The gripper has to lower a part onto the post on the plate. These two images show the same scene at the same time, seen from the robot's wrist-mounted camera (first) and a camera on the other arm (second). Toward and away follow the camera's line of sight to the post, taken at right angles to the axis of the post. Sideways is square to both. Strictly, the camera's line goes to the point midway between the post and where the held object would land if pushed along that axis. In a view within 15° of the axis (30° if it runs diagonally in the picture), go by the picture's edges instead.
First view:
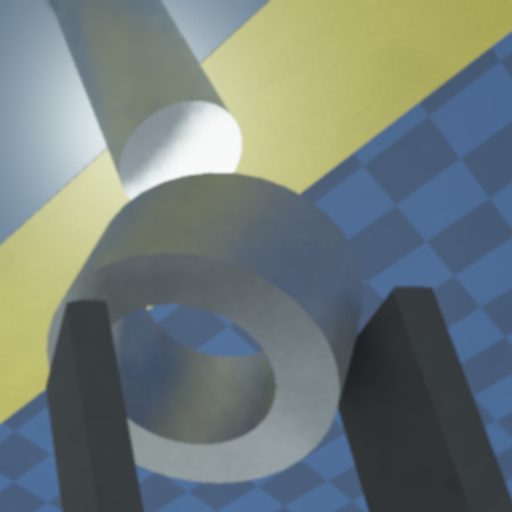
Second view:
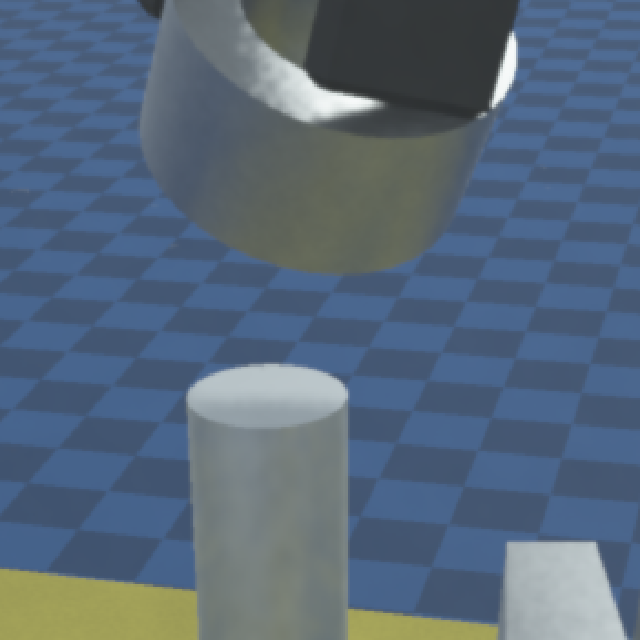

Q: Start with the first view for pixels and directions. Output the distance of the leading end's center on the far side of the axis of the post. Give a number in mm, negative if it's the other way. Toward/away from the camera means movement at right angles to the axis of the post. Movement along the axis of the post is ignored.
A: 3.3
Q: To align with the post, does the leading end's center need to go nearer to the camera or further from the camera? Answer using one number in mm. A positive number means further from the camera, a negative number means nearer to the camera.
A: -3.3
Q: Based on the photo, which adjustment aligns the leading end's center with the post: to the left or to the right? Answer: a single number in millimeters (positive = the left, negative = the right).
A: -2.3
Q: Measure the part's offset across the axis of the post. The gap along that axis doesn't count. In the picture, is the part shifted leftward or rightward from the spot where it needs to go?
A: It's shifted leftward.
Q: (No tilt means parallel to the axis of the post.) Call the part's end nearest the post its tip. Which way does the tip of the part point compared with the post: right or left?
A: Right
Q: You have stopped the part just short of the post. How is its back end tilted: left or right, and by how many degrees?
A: Left, 25°
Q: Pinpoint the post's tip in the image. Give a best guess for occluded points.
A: x=179, y=159
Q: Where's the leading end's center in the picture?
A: x=220, y=292
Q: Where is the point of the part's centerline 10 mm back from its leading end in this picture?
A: x=197, y=344
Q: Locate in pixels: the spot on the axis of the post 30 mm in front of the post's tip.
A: x=250, y=303
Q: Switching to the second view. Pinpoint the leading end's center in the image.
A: x=301, y=155
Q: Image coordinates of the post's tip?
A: x=267, y=395
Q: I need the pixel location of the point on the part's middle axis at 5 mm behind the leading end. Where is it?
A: x=314, y=113
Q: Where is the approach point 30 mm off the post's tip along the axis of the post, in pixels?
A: x=258, y=79
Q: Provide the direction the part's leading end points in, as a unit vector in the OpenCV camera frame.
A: [-0.23, 0.55, 0.80]
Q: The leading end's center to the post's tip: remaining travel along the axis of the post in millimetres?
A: 22.7 mm
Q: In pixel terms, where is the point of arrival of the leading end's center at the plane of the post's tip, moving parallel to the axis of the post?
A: x=304, y=387
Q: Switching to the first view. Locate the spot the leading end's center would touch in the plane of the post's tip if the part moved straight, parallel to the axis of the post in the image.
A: x=172, y=187
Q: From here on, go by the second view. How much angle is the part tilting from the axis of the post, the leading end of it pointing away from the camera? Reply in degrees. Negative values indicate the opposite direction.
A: 26
